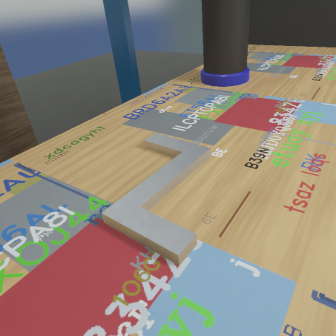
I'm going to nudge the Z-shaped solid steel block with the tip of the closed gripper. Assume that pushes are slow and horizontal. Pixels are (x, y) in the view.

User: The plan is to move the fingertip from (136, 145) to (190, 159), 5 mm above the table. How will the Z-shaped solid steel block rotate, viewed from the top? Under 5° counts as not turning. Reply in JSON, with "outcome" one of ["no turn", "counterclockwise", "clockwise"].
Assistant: {"outcome": "clockwise"}
